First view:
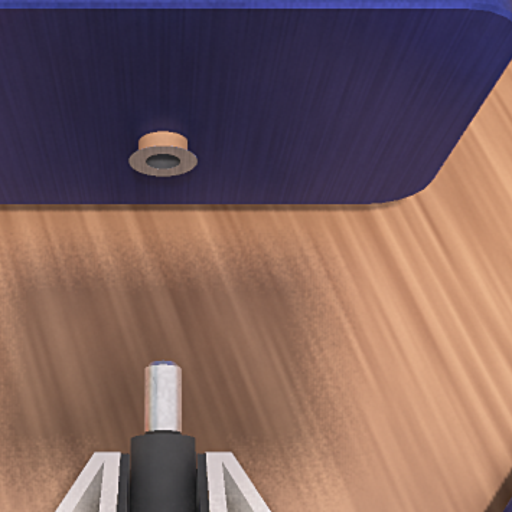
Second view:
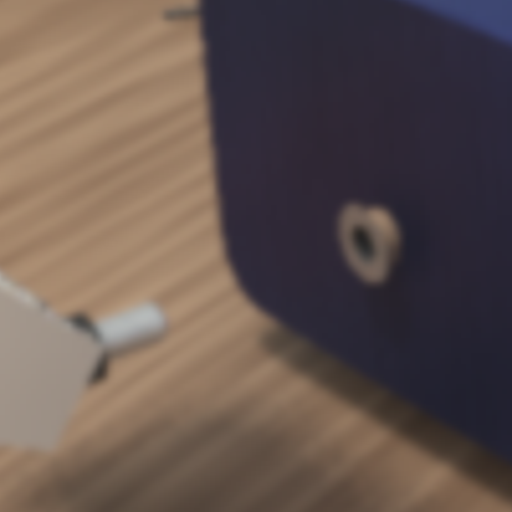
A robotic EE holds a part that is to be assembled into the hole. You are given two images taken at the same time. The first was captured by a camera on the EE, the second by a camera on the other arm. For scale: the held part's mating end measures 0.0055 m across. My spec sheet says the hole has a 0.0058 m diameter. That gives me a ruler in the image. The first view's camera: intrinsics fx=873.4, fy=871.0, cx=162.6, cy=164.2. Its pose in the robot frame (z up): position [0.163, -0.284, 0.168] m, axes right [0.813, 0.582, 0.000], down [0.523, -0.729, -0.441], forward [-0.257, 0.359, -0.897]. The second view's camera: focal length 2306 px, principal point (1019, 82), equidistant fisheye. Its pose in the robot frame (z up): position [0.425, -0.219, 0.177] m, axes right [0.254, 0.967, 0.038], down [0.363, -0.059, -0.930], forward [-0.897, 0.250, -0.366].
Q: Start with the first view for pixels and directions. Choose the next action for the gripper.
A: It's lined up and straight, so guide it straight in.
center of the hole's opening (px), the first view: (163, 161)
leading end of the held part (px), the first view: (163, 363)
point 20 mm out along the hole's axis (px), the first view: (163, 274)
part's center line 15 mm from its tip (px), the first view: (163, 467)
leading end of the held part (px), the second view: (160, 320)
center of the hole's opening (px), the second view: (363, 244)
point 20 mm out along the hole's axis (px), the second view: (247, 287)
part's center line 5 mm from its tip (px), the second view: (128, 332)
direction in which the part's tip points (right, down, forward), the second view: [0.64, -0.26, 0.72]
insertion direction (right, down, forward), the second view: [0.64, -0.26, 0.73]
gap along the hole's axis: 34 mm
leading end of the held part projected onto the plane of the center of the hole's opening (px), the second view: (363, 244)
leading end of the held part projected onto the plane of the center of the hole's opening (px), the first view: (163, 161)
